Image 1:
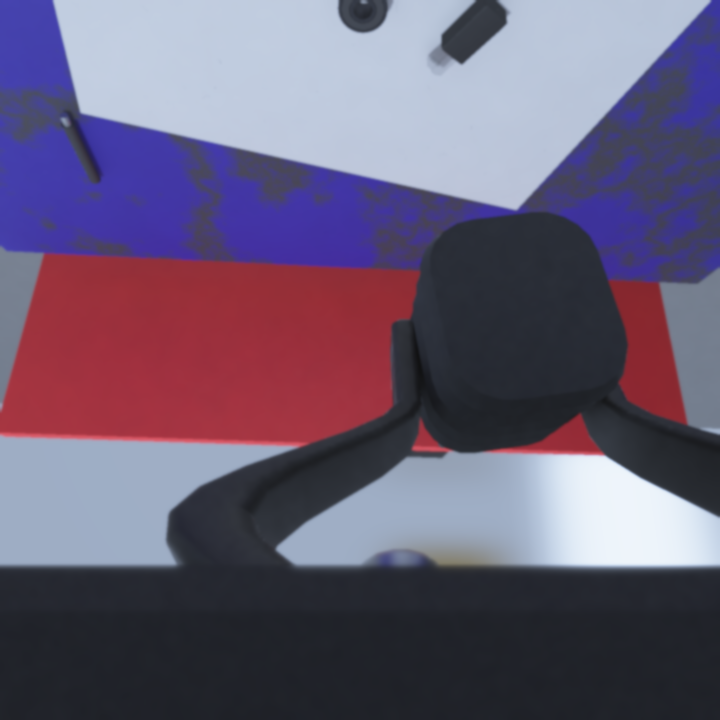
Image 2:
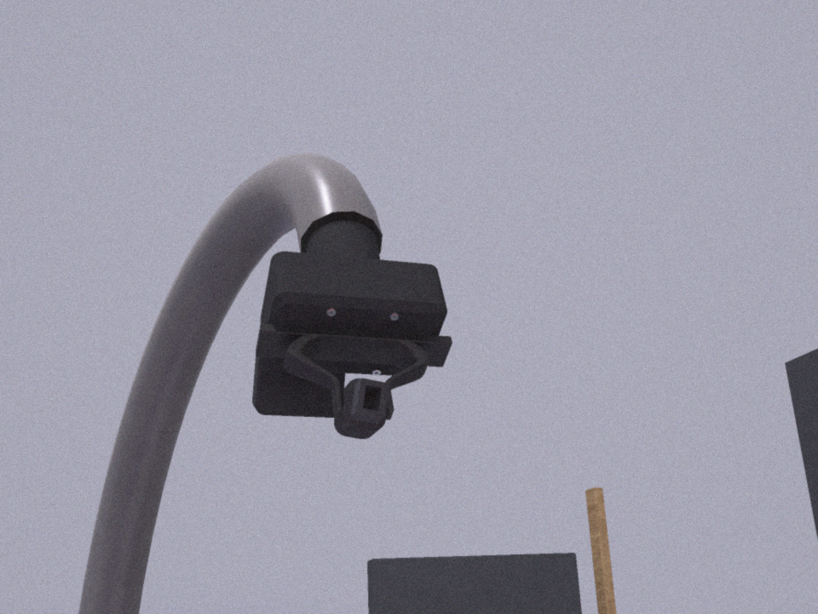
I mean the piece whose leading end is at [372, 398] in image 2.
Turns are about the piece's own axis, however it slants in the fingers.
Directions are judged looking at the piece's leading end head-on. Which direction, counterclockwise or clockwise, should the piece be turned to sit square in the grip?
counterclockwise
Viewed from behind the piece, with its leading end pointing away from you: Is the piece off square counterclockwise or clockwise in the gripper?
counterclockwise
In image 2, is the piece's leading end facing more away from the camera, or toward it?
toward
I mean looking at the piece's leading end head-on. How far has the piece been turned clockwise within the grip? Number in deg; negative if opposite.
8
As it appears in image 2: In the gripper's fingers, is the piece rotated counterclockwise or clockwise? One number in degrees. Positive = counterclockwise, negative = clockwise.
-8
